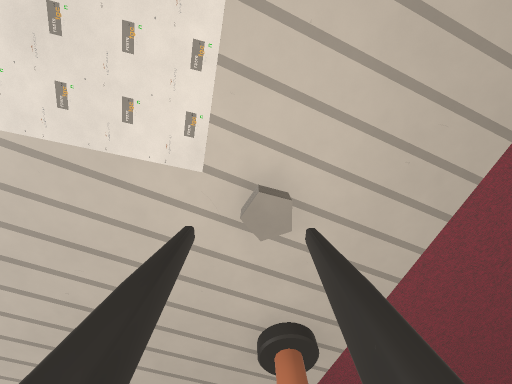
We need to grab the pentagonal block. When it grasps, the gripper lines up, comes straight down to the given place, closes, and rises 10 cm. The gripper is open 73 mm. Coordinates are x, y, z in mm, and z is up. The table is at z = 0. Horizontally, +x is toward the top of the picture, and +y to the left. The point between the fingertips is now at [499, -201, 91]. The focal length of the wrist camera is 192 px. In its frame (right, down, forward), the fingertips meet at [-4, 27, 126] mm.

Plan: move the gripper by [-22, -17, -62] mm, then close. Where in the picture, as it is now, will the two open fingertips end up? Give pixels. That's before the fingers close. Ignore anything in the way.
[231, 219] and [304, 220]

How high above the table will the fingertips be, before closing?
30 mm

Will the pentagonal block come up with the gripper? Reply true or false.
false

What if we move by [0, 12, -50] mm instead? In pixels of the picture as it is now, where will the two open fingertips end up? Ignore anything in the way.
[196, 203] and [277, 204]

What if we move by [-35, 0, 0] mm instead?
[199, 275] and [301, 276]

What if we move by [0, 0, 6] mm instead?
[191, 237] and [308, 239]

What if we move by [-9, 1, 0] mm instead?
[194, 244] and [303, 245]

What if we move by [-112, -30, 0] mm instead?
[244, 348] and [329, 348]

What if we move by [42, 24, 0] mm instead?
[145, 169] and [271, 171]

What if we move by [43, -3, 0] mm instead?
[192, 168] and [317, 171]

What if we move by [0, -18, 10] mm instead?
[219, 241] and [339, 243]
